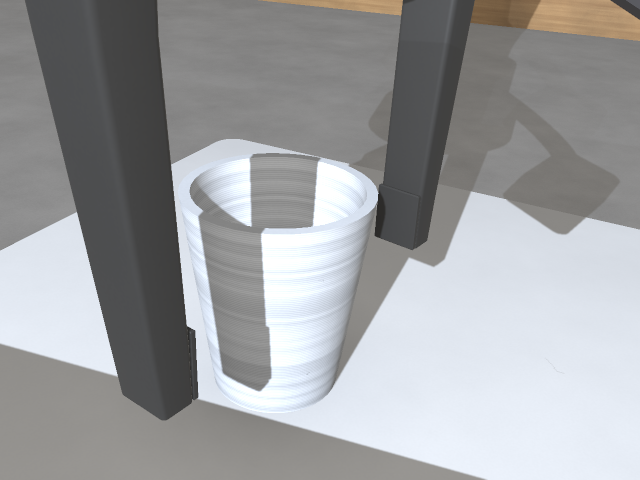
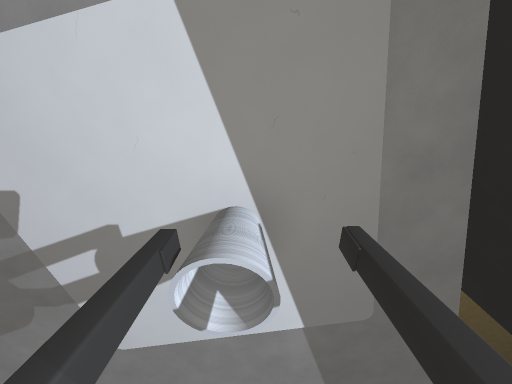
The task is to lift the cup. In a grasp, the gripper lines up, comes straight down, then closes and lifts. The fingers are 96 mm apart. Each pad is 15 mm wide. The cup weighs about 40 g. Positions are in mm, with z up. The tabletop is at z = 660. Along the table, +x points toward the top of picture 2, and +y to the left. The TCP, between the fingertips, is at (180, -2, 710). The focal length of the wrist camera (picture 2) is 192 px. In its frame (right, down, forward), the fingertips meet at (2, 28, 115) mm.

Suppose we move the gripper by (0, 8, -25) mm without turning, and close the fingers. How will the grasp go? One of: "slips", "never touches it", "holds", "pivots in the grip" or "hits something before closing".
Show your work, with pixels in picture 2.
Open fingertips: (180, 217) and (314, 214)
Their height above the table: 25 mm
Way in: clear.
The fingers overlap it by 46 mm from their tips.
They meet a corner or a slope.
That's too steep for friction to hold.
Answer: slips

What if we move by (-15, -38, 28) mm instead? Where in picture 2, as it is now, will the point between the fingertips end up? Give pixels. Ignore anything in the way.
(336, 298)

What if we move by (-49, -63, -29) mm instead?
(334, 264)

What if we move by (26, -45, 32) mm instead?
(375, 235)

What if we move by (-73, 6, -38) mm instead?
(251, 277)
